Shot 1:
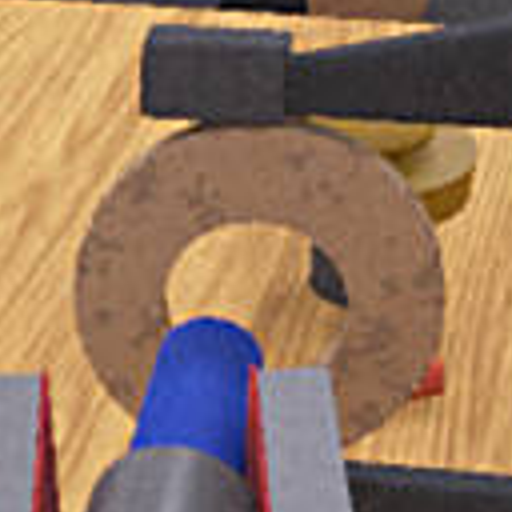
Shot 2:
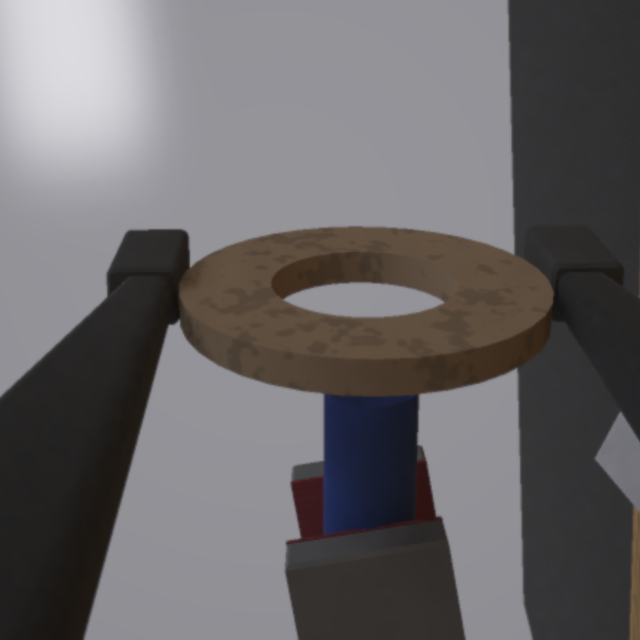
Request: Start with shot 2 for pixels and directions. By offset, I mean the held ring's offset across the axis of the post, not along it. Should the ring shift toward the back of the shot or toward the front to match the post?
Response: Toward the back
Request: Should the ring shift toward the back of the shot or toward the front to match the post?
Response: Toward the back
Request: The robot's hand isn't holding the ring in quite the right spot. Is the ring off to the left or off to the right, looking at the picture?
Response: It's off to the left.
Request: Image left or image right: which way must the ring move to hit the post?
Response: Image right
